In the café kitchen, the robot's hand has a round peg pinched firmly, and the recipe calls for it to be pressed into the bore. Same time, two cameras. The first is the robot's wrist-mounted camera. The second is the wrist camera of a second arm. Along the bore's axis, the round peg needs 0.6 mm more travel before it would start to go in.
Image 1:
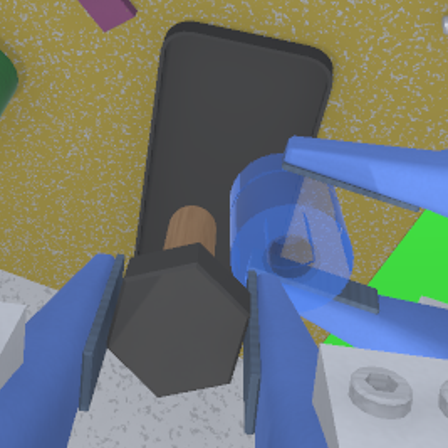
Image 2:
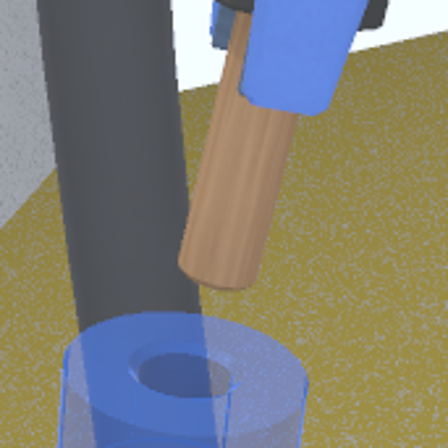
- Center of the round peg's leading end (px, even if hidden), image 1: (192, 226)
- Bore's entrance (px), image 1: (291, 260)
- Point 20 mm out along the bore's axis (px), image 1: (301, 327)
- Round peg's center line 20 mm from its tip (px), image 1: (185, 274)
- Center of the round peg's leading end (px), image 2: (215, 277)
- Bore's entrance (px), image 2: (185, 368)
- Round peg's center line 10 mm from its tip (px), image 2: (236, 191)
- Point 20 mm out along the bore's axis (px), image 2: (206, 166)
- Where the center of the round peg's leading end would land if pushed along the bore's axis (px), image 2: (215, 282)
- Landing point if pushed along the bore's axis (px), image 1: (192, 225)
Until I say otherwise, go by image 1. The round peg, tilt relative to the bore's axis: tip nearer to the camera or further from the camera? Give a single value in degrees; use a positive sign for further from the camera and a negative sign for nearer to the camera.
+8
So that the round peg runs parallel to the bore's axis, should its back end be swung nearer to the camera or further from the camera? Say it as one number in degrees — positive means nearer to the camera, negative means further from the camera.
-8
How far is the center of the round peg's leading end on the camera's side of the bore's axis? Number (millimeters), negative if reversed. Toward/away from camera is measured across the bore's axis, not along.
+8
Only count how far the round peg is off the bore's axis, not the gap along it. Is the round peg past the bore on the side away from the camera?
No
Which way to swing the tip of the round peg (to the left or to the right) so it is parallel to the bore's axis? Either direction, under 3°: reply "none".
none
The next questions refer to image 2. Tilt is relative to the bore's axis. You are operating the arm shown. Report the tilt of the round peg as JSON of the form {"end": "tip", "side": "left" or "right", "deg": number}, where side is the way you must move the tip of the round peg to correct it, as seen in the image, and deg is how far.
{"end": "tip", "side": "right", "deg": 7}
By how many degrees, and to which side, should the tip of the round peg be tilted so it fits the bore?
7° to the right
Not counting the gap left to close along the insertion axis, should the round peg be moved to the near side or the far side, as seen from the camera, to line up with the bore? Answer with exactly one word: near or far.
near
